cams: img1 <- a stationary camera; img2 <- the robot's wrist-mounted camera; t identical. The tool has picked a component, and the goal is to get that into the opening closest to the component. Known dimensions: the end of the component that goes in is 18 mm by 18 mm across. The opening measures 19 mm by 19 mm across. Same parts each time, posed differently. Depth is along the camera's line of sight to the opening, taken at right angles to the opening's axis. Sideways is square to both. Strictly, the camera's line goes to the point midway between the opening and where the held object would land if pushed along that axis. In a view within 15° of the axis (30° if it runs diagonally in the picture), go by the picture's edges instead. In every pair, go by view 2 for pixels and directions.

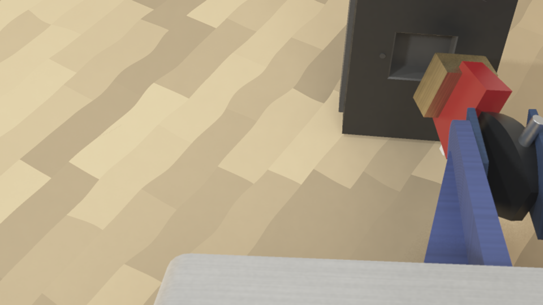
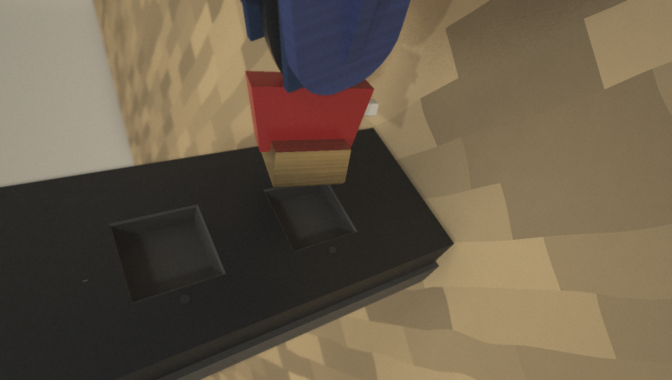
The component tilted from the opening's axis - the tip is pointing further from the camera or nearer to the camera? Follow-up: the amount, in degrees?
nearer, 13°
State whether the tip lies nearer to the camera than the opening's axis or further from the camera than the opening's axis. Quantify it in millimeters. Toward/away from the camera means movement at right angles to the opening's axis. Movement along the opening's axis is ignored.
further, 3.0 mm
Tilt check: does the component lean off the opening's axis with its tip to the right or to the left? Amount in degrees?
right, 14°
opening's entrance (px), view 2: [310, 211]
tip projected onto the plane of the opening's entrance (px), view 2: [289, 192]

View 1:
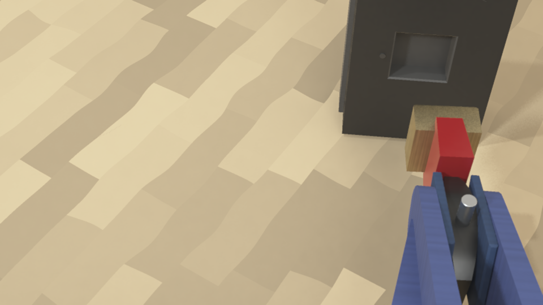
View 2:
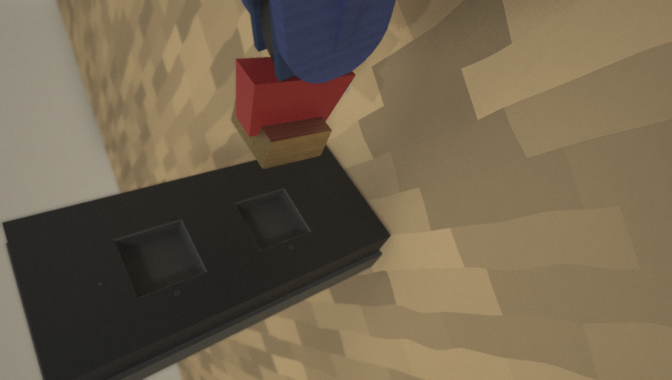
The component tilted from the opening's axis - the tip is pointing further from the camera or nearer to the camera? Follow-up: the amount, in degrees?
nearer, 3°
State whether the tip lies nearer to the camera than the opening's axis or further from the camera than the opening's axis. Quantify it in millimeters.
nearer, 2.7 mm
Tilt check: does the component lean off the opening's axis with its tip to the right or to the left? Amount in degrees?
0°
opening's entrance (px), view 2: [272, 217]
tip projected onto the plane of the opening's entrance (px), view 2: [250, 216]

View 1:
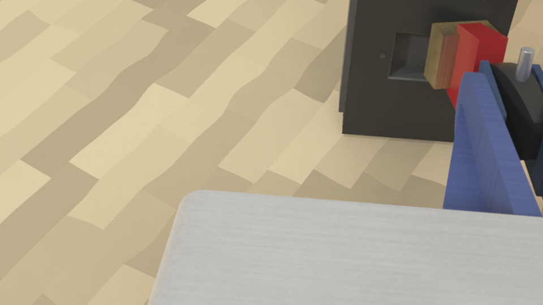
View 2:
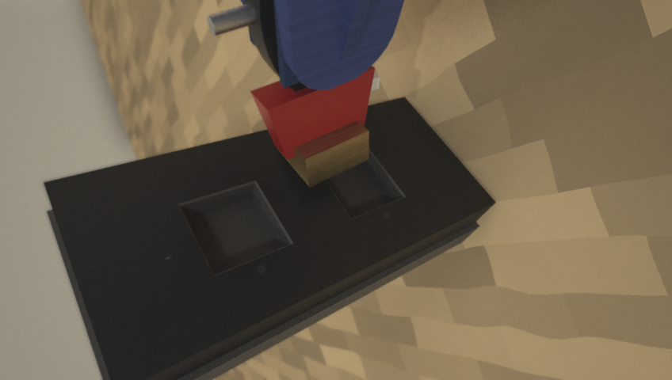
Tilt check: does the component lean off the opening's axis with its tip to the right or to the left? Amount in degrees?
right, 21°
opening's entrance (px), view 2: [360, 180]
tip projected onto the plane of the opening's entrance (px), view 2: [317, 166]

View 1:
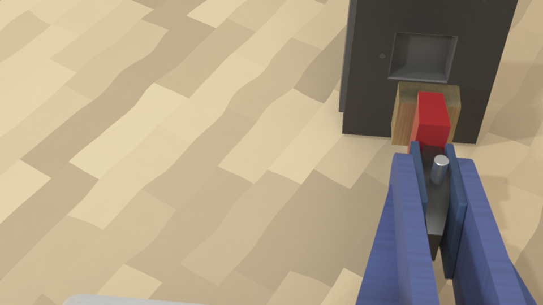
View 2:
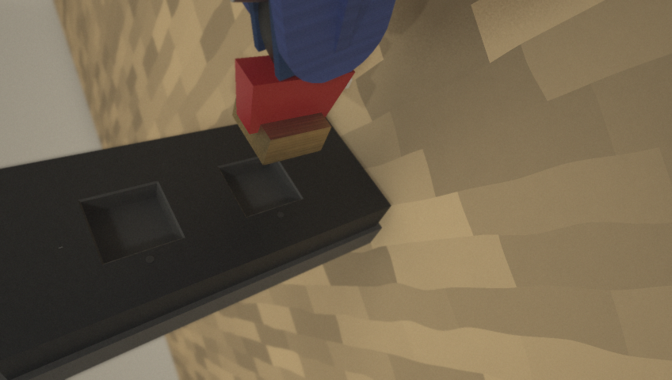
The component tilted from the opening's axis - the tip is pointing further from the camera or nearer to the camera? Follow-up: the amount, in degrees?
0°
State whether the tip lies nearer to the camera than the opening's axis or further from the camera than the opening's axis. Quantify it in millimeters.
0.0 mm
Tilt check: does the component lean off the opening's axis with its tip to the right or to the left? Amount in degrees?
0°
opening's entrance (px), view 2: [261, 182]
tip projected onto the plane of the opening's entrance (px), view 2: [261, 182]
